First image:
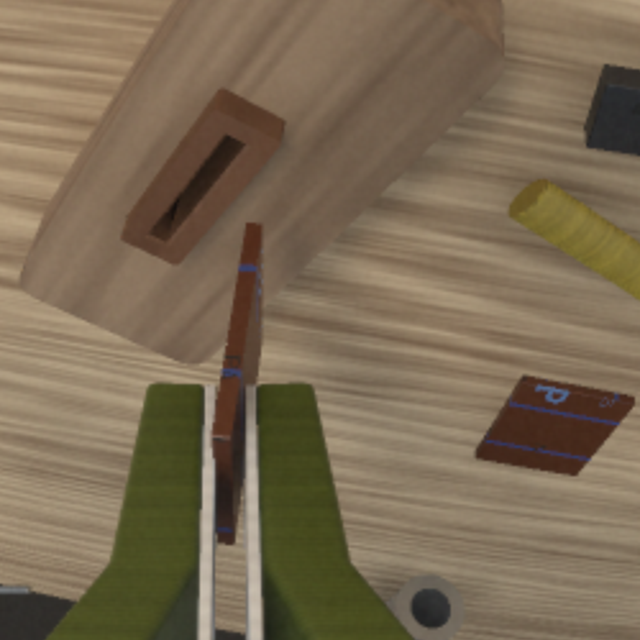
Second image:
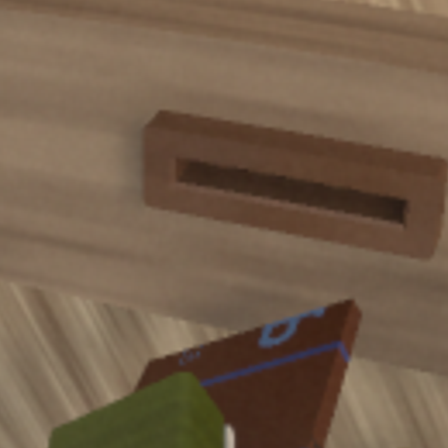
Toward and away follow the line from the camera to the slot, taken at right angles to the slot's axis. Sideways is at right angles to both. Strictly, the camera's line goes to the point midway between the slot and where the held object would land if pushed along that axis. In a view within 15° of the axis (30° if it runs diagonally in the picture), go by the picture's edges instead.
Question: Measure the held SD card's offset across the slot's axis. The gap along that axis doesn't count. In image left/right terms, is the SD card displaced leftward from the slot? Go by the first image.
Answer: No
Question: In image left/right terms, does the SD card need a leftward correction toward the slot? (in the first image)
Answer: Yes
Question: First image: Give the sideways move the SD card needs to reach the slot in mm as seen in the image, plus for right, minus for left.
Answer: -11 mm
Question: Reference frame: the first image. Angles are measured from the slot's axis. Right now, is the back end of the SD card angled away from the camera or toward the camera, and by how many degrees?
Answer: Toward the camera, 5 degrees
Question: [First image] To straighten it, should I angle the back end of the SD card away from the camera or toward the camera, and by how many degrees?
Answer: Away from the camera, 5 degrees
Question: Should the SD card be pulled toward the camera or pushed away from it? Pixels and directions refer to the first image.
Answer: pulled
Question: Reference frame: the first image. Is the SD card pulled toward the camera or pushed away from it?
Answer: pushed
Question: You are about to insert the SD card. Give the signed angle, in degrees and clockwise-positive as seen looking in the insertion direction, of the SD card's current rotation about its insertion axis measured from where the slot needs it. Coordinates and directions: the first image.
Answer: -29°
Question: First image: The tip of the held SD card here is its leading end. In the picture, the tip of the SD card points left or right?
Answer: left
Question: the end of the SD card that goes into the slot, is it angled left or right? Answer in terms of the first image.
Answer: left
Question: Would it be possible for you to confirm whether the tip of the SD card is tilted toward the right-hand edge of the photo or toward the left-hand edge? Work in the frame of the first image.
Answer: It is tilted toward the left-hand edge.
